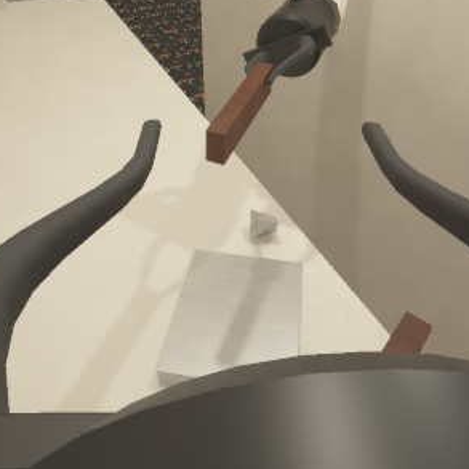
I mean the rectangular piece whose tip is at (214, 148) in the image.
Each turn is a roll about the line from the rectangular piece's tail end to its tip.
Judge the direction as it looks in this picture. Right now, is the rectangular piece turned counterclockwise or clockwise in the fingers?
Clockwise
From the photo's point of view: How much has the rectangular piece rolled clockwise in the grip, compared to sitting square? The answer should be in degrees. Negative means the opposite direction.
31
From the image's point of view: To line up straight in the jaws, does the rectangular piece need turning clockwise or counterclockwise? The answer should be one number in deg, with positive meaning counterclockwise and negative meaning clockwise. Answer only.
31
